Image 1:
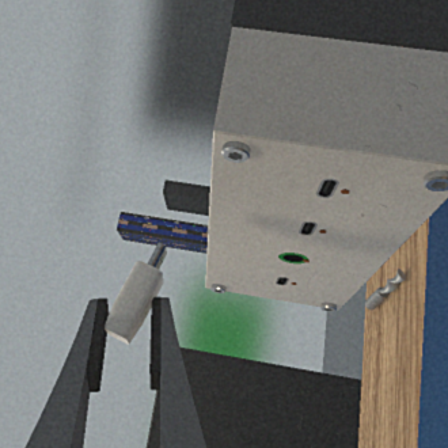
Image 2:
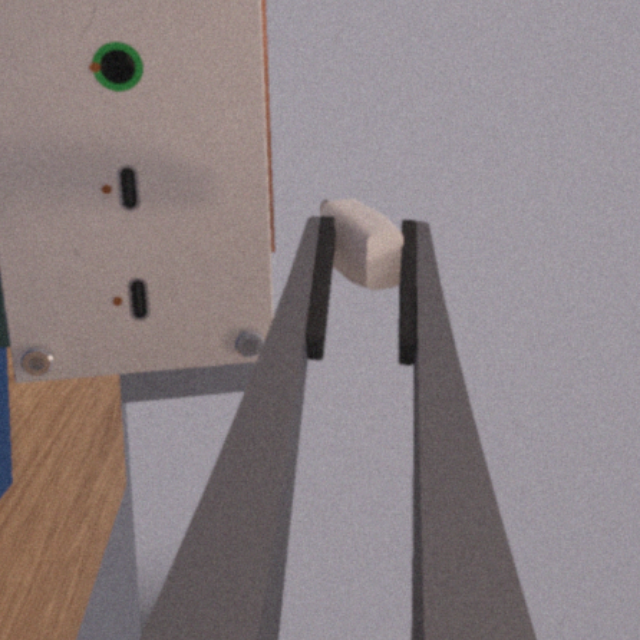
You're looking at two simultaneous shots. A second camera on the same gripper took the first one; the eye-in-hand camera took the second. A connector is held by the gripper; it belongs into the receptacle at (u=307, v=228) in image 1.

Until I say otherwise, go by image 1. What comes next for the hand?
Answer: Swing the connector's tail end 15 deg right, pivoting on its tip. Roll it 2 deg counterclockwise, as seen from its tail end. Shift the connector 38.6 mm right and 5.1 mm to the far side. Then slide it straight in.
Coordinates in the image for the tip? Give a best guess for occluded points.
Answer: (162, 248)
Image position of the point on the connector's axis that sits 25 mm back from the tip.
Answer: (117, 334)
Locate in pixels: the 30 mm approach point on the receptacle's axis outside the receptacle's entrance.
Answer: (300, 335)
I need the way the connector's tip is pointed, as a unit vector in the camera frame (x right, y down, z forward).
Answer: [0.43, -0.80, 0.41]
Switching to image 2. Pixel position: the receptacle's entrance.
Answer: (128, 188)
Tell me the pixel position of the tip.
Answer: (325, 219)
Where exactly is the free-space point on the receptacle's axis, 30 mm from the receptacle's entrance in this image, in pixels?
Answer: (97, 236)
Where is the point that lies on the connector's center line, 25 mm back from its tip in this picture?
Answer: (383, 259)
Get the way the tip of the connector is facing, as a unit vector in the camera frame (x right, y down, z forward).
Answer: [-0.42, -0.19, 0.89]
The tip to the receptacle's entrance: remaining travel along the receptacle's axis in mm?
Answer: 14.3 mm
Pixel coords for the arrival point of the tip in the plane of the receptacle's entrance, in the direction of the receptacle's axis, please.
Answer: (317, 199)
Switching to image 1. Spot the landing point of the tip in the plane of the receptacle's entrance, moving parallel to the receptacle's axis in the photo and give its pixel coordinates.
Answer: (172, 200)
